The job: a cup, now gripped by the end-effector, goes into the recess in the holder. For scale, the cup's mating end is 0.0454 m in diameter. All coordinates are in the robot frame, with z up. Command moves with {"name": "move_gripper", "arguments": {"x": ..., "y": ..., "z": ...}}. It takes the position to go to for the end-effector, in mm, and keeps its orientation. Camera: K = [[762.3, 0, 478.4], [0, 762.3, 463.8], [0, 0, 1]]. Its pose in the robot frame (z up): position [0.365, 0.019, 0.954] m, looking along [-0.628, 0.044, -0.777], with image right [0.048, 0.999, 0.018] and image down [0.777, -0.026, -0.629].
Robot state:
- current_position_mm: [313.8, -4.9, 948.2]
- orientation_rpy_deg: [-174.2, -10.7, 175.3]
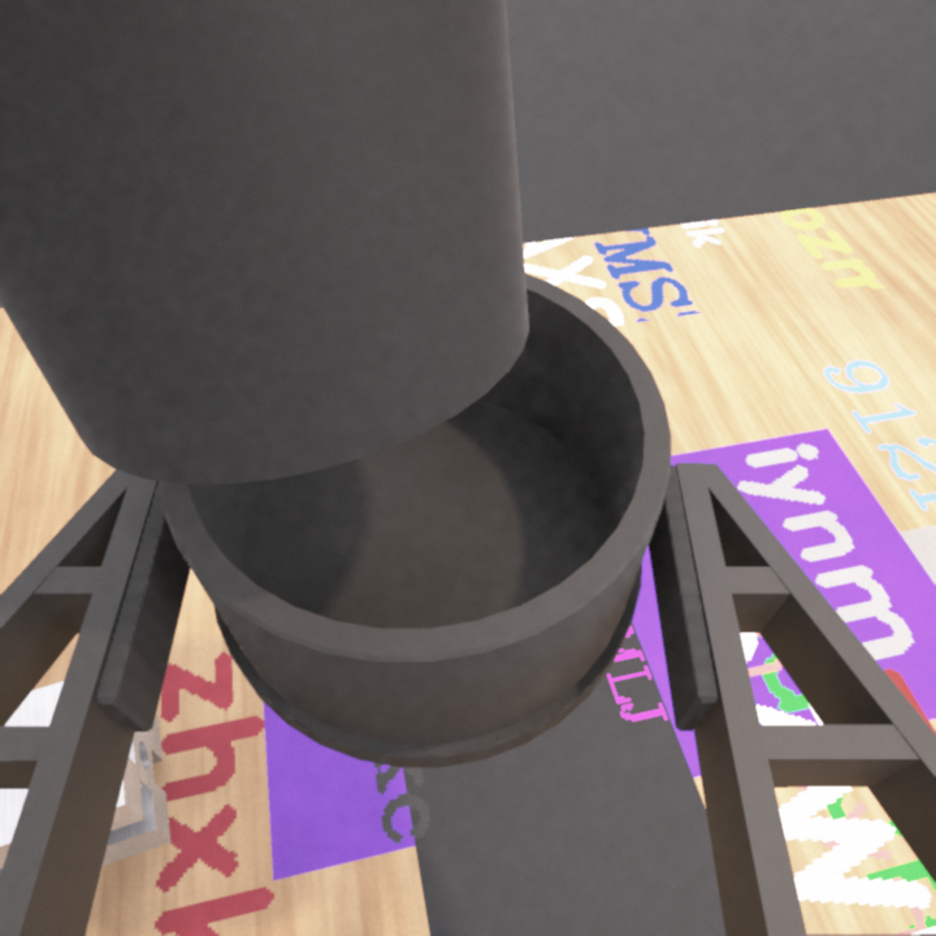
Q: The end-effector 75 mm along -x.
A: {"name": "move_gripper", "arguments": {"x": 238.8, "y": -4.9, "z": 948.2}}
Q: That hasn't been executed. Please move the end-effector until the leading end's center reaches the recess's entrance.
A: {"name": "move_gripper", "arguments": {"x": 313.6, "y": 5.8, "z": 937.0}}
